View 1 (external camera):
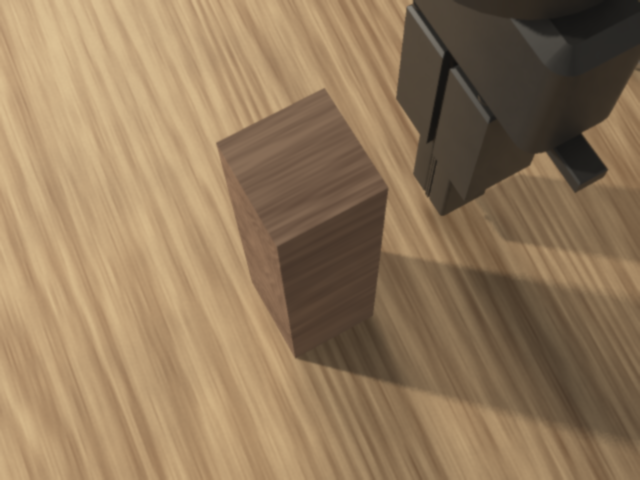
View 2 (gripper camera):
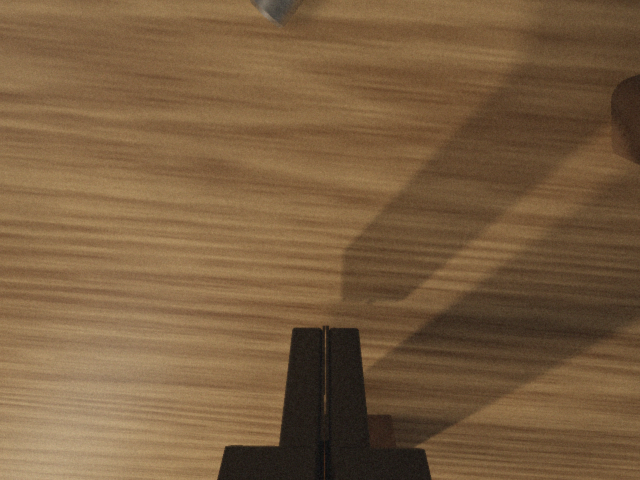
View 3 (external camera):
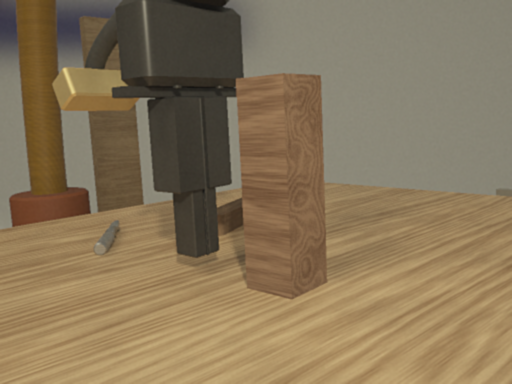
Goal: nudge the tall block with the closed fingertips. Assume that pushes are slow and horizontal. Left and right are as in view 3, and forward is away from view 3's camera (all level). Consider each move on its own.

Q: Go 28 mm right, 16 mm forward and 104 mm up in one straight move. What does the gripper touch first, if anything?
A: Nothing

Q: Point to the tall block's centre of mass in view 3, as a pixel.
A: (283, 184)

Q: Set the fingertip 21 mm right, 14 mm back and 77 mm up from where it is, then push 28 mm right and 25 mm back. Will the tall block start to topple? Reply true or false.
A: true

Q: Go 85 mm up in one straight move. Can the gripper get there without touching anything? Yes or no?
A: Yes

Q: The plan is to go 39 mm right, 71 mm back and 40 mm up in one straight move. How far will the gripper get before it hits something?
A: About 42 mm
